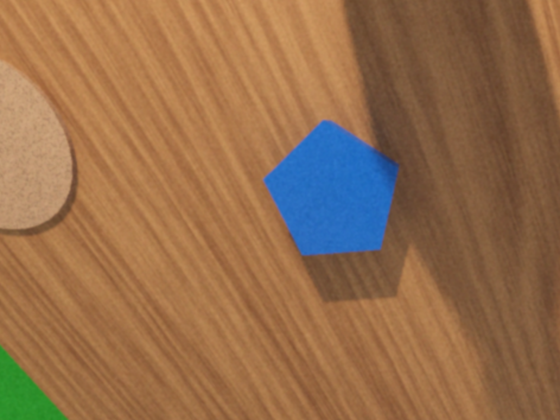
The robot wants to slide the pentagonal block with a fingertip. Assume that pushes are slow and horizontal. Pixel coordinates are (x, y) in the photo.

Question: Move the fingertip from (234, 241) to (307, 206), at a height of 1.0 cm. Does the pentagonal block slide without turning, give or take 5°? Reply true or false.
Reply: true

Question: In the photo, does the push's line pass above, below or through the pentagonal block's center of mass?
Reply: Through it

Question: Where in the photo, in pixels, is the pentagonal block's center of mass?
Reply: (337, 193)

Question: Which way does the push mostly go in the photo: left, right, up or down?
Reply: right
